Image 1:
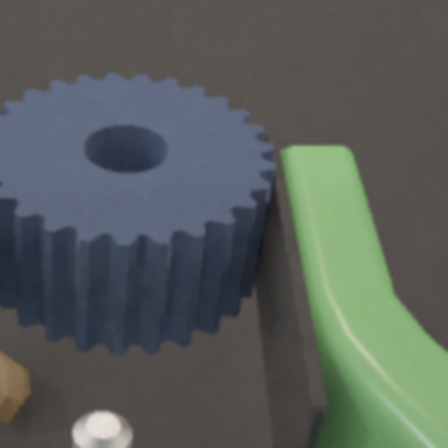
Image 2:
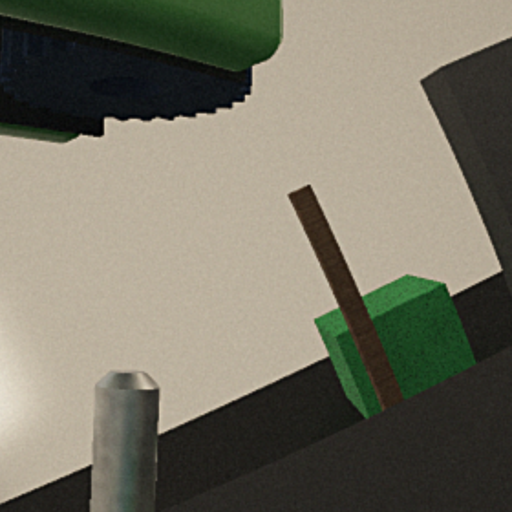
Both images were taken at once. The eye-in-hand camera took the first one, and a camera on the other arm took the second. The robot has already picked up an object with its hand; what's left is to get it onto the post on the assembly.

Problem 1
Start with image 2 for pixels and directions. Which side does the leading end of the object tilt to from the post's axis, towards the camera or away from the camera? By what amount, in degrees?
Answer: Towards, 1°
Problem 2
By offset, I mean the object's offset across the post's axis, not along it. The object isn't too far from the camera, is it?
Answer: No, it isn't.
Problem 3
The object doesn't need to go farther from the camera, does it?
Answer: Yes, it does.
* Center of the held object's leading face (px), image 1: (120, 256)
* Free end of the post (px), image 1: (103, 425)
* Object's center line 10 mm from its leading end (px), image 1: (125, 156)
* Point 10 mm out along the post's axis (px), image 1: (107, 360)
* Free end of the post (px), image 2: (127, 371)
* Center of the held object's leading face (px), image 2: (125, 88)
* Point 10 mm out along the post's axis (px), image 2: (132, 255)
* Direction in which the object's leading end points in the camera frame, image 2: [-0.03, 1.00, 0.04]
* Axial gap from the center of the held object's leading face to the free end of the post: 24.6 mm
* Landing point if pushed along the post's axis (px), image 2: (114, 372)
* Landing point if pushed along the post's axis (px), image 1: (106, 437)
